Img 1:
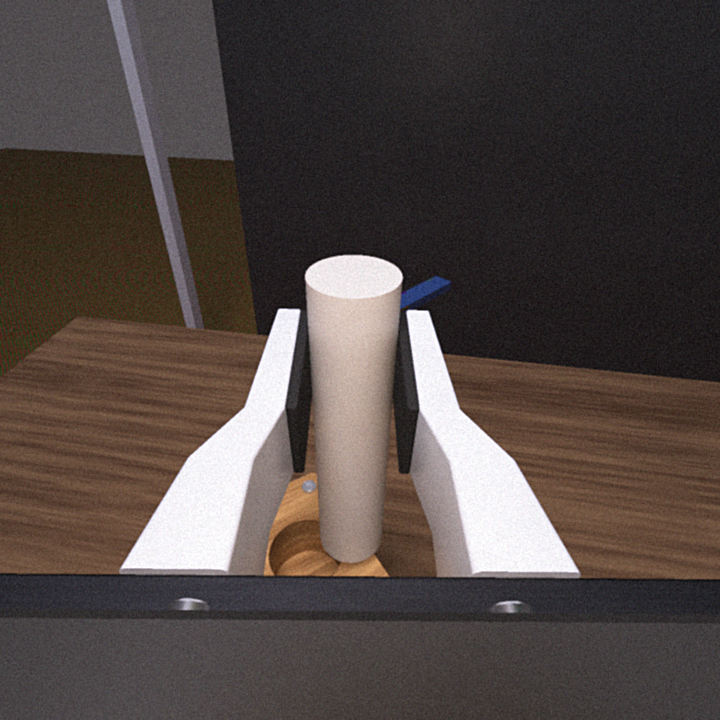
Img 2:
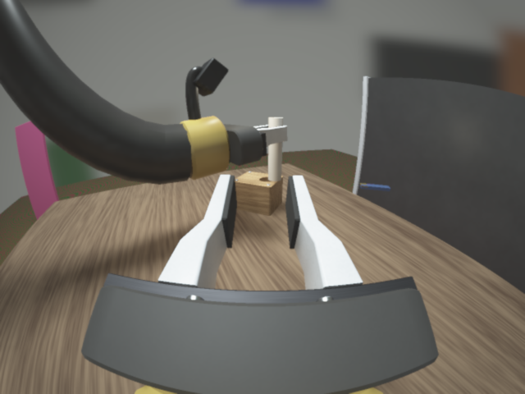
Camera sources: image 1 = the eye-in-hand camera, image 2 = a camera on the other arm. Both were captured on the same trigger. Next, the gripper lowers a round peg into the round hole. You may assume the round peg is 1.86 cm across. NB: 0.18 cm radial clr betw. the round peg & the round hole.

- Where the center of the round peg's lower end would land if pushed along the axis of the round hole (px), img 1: (350,540)
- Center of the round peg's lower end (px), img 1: (351,533)
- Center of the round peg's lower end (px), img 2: (274,179)
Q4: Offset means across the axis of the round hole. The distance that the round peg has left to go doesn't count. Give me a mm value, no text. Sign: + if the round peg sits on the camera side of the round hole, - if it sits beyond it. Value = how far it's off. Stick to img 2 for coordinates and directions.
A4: 8
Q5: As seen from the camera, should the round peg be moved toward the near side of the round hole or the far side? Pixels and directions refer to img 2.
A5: far
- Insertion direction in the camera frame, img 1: [-0.01, 0.81, 0.59]
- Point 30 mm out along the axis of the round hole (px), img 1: (299,488)
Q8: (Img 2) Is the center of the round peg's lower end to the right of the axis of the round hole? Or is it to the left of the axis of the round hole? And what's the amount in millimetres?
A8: 11 mm right
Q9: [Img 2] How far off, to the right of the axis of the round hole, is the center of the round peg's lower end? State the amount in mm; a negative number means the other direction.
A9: 11
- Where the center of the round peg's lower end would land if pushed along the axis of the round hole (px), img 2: (274,181)
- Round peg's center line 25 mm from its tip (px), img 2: (275,161)
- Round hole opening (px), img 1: (305,552)
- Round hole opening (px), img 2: (266,179)
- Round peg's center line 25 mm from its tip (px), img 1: (351,479)
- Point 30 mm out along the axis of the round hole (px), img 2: (267,159)
